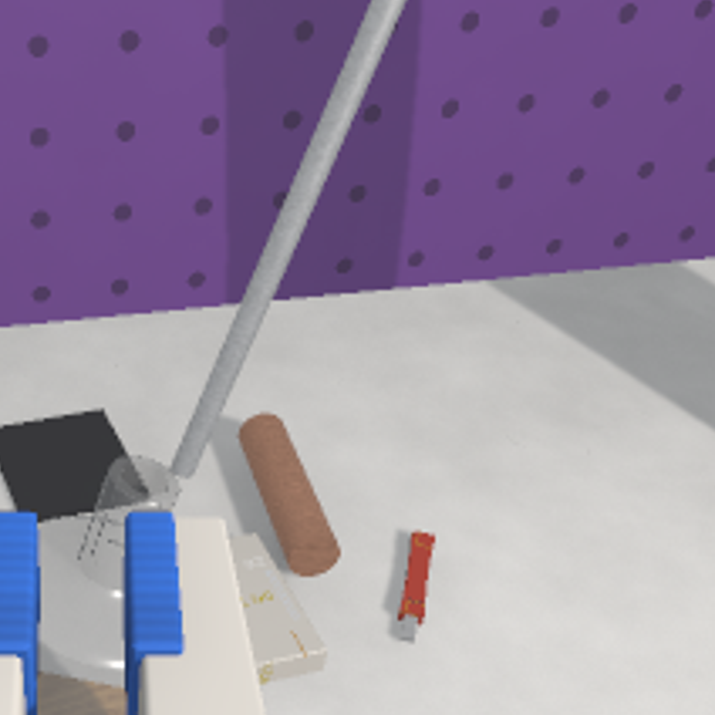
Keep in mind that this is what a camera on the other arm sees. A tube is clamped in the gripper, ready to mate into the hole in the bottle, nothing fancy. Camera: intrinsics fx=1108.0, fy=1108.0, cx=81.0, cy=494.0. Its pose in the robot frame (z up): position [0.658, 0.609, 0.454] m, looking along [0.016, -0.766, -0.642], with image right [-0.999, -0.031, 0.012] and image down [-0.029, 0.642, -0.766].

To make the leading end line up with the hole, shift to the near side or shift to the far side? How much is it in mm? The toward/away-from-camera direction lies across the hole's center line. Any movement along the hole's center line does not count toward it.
4.7 mm to the near side
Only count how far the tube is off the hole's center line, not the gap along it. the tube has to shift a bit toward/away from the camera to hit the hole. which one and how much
toward, 4.7 mm
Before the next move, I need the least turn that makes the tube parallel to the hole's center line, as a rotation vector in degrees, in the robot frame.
[-5, 3, -1]
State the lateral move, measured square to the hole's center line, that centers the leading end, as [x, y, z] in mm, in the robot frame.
[8.4, 2.5, 2.1]
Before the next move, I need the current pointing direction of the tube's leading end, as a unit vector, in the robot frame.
[0.29, 0.09, -0.95]
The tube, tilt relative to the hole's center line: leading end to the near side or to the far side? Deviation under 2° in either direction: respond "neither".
near side
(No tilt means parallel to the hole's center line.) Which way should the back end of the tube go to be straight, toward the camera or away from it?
Toward the camera, by 6°.
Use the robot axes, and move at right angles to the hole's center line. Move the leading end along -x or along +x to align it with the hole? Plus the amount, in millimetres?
8.4 mm +x
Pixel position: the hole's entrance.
x=145, y=478
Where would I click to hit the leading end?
x=181, y=470
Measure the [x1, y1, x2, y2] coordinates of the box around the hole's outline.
[121, 462, 168, 494]
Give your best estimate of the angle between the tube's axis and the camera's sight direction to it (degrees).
60
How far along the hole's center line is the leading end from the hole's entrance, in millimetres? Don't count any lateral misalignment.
2.9 mm
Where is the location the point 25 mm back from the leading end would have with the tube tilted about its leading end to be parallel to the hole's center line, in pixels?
x=214, y=391
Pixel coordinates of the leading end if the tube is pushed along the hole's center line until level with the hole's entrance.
x=178, y=479
